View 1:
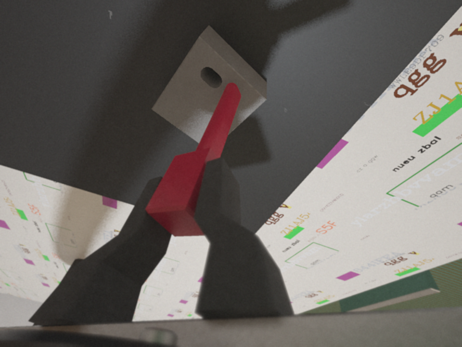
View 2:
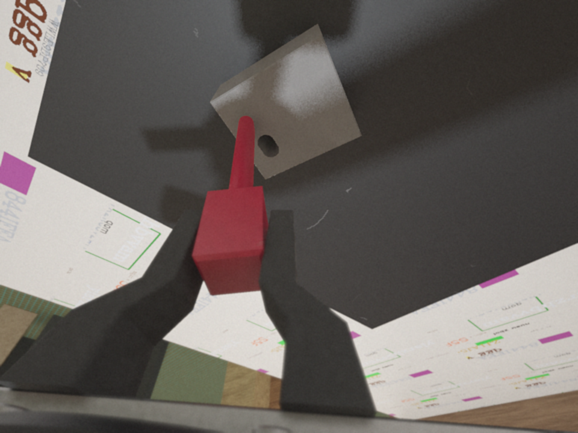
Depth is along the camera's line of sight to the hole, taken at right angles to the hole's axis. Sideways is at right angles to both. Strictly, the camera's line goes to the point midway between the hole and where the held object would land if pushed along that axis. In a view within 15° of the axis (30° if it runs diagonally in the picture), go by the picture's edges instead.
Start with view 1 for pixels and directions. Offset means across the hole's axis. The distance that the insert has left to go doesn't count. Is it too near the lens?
No

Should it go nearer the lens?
Yes

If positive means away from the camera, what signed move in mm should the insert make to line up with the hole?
-1.7 mm

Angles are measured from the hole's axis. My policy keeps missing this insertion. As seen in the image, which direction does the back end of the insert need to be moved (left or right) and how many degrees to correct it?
Right, 3 degrees

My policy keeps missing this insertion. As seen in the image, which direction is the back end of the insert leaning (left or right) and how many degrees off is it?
Left, 3 degrees

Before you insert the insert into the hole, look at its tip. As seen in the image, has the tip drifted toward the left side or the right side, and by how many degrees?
The right side, 3 degrees

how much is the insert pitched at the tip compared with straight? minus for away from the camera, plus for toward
+4°

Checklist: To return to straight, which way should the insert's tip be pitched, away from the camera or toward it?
The tip should be pitched 4° away from the camera.

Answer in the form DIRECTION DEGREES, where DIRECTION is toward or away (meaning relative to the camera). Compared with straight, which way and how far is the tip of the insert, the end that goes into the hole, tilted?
toward 4

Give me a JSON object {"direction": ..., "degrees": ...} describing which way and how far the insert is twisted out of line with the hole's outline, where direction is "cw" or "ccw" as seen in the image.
{"direction": "cw", "degrees": 25}

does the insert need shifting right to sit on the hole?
no
